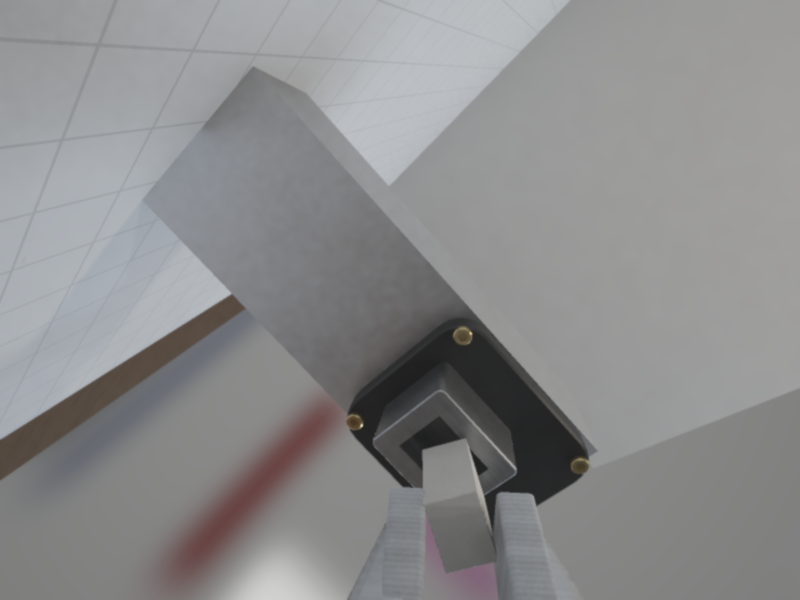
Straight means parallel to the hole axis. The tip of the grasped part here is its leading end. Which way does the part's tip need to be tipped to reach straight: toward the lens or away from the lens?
Toward the lens, by 6°.
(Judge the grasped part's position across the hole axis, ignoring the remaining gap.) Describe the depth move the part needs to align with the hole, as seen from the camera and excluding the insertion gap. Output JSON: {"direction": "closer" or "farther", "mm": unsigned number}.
{"direction": "closer", "mm": 3}
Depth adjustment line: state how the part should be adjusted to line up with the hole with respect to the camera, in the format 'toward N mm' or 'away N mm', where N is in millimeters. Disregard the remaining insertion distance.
toward 3 mm
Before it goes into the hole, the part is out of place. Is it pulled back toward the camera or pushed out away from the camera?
Pushed out
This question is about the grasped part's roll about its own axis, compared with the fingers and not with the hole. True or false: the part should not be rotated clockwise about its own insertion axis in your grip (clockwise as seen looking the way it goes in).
False
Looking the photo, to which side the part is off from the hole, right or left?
Right
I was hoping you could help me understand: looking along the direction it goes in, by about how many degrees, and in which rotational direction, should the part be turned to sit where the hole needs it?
25° counterclockwise
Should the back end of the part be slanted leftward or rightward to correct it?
It should be slanted leftward.
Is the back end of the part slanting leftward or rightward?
It slants rightward.
